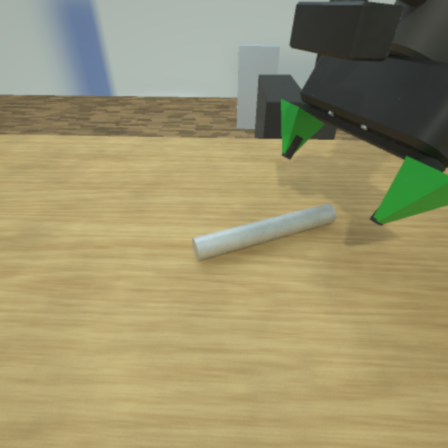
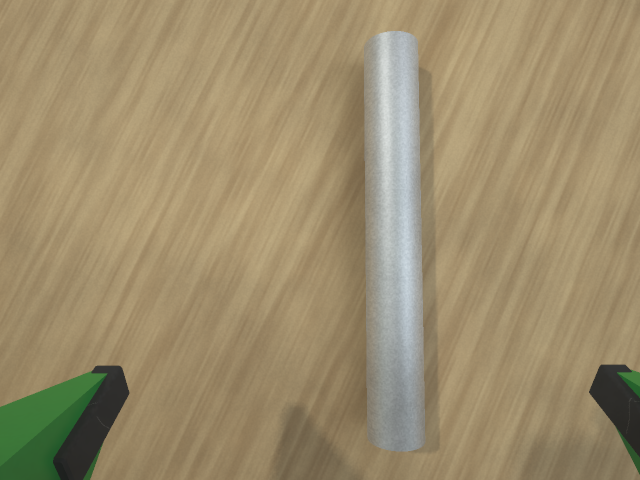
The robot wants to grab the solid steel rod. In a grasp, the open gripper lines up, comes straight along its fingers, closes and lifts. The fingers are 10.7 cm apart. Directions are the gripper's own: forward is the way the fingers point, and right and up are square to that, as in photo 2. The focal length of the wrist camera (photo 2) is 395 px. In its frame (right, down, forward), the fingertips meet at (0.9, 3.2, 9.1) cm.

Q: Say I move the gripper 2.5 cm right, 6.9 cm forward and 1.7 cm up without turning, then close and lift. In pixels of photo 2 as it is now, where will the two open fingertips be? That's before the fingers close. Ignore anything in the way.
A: (265, 203) and (556, 203)

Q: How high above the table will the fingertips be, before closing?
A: 0.9 cm

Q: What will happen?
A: It's held firmly, and lifts cleanly.
